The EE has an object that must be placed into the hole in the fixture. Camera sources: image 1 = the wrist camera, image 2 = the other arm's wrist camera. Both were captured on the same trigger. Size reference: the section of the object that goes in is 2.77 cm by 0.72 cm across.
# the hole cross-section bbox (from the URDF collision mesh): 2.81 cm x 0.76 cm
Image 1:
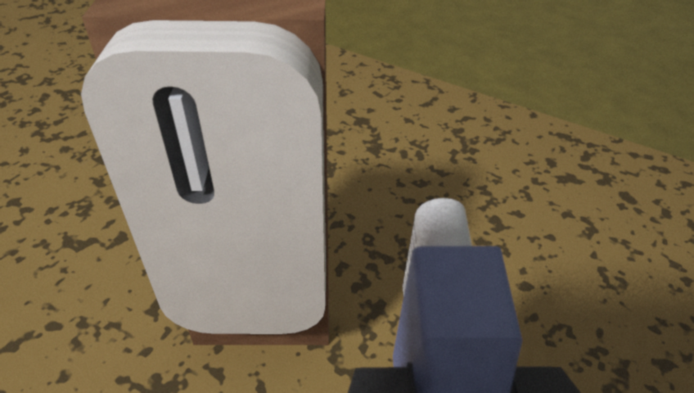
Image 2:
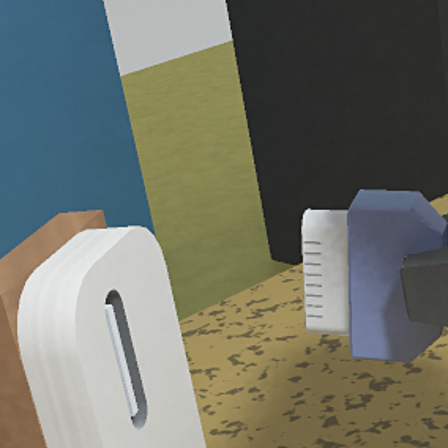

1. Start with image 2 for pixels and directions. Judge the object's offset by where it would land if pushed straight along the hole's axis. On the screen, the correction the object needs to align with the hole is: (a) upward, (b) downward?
(b) downward
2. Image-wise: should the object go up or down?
Down
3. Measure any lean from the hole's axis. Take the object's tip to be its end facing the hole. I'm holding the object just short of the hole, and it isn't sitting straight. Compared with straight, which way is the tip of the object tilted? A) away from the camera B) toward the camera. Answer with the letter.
B
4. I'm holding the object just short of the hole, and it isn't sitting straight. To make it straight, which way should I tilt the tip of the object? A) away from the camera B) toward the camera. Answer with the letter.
A
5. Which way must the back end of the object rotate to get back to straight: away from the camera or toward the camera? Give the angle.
Toward the camera, 2.9°
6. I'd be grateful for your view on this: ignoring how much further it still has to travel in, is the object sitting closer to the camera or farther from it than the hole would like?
farther
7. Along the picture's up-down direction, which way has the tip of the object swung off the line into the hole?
Upward
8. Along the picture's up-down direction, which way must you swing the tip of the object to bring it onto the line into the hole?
Downward
